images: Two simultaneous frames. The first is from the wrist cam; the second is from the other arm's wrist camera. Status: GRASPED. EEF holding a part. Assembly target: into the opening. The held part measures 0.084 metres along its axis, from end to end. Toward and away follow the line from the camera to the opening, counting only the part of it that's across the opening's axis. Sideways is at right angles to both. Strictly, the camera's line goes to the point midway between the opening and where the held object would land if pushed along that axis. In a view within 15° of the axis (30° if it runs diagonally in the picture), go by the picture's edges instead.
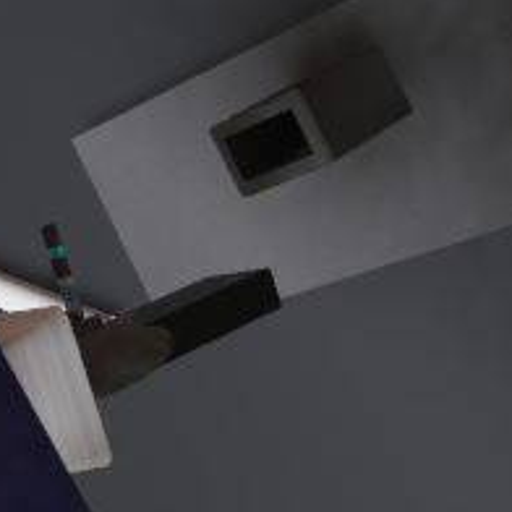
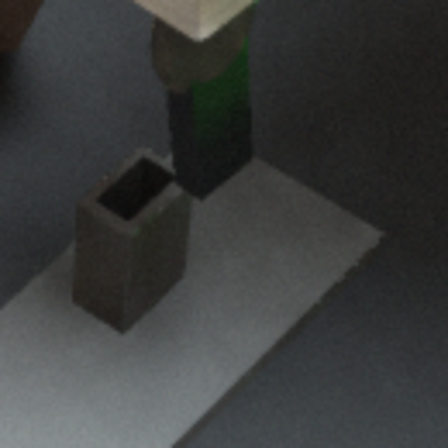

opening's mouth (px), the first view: (267, 146)
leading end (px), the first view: (246, 290)
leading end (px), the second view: (213, 173)
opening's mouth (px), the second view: (136, 188)
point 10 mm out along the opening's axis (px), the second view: (141, 123)
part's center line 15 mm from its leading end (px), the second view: (206, 67)
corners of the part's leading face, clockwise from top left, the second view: (174, 185), (226, 143), (253, 160), (200, 203)
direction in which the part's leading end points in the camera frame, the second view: [0.13, 0.50, 0.86]
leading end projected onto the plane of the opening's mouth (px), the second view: (205, 243)
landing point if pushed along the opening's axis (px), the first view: (305, 249)
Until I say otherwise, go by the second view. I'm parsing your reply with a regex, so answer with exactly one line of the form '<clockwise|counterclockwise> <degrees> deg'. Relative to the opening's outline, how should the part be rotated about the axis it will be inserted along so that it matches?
counterclockwise 7 deg
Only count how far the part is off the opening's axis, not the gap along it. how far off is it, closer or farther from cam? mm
closer, 7.3 mm
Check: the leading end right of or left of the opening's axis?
right
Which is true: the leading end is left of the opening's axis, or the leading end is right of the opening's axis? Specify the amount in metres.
0.0083 m right
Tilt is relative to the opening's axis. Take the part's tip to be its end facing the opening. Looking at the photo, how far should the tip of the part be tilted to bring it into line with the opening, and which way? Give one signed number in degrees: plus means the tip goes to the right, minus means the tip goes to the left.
-8°
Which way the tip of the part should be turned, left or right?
It should be turned to the left.
